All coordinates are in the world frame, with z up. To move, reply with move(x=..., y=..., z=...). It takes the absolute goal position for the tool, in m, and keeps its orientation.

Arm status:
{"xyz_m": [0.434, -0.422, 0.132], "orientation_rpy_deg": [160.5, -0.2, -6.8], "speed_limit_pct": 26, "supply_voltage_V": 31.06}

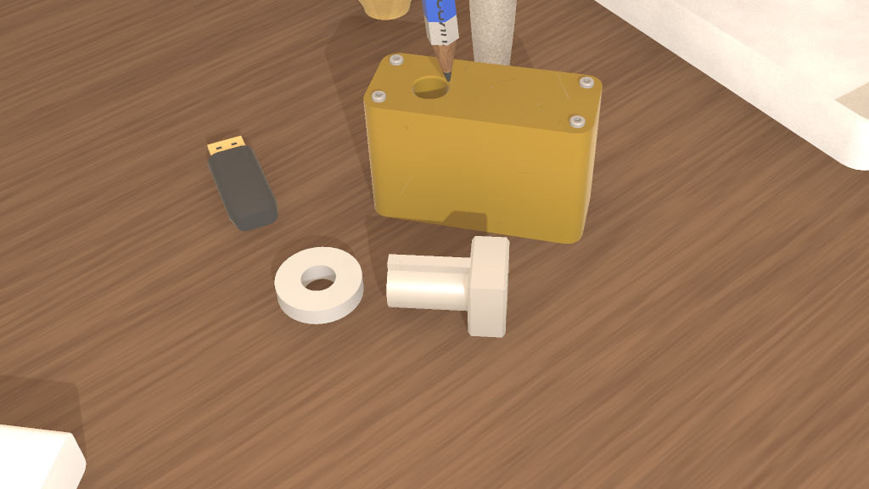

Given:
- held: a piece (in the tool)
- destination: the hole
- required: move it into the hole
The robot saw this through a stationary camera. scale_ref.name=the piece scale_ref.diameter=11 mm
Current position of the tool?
[0.434, -0.422, 0.132]

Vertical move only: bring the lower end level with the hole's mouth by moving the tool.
move(x=0.434, y=-0.422, z=0.128)

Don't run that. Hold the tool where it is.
move(x=0.434, y=-0.422, z=0.132)
